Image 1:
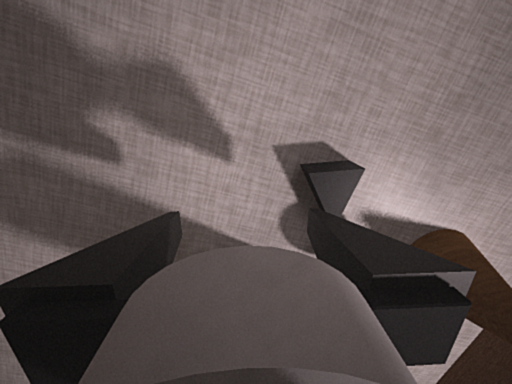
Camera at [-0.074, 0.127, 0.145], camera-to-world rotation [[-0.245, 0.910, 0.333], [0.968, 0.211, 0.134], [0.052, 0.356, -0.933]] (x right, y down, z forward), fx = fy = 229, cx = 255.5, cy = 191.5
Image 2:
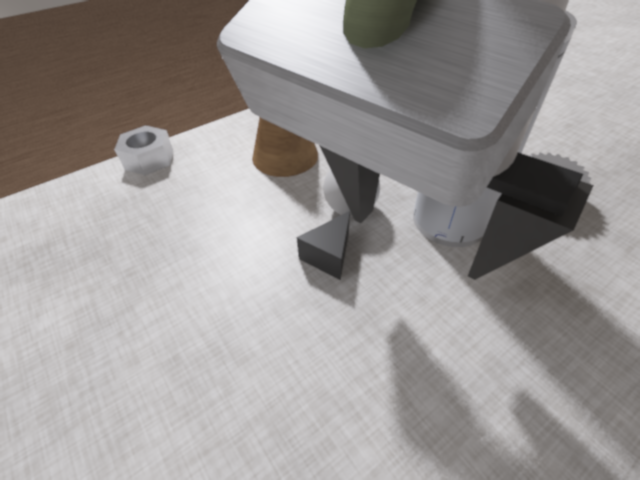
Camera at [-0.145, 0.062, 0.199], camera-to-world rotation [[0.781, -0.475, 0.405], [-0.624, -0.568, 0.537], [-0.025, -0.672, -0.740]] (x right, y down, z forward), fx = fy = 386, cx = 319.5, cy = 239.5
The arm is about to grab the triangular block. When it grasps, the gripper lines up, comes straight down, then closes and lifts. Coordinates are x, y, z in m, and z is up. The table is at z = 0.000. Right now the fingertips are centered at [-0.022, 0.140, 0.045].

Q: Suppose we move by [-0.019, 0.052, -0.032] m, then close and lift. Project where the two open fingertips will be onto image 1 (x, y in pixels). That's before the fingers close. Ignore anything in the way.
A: [284, 188] and [382, 186]

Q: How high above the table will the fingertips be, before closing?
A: 0.013 m

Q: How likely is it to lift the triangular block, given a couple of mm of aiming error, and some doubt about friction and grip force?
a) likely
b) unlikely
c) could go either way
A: a

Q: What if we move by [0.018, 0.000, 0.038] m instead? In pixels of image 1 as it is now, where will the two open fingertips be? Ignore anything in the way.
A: [147, 318] and [319, 310]

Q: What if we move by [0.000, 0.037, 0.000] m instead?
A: [255, 237] and [374, 234]

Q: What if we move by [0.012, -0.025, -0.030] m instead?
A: [149, 208] and [251, 206]

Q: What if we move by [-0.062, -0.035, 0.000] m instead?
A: [109, 62] and [274, 64]

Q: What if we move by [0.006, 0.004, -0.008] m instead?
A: [191, 228] and [307, 225]

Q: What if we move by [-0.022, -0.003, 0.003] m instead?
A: [178, 180] and [318, 178]
